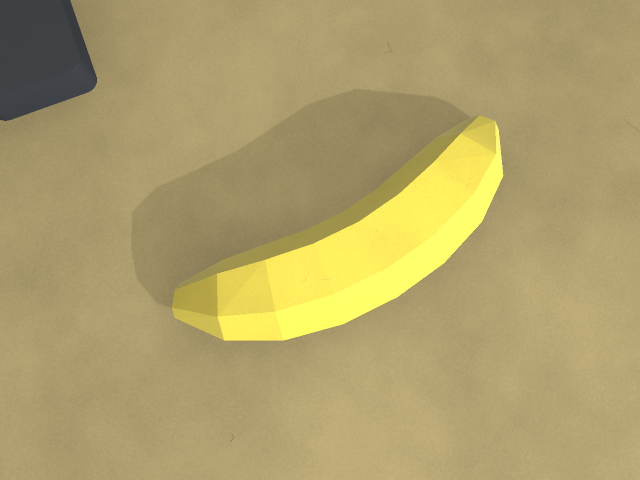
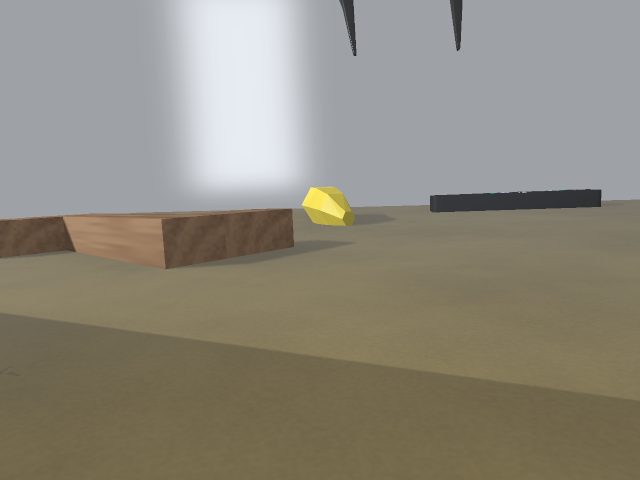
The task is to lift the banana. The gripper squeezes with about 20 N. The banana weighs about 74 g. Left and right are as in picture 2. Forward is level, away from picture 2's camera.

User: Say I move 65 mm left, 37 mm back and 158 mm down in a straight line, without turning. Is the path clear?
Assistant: Yes.
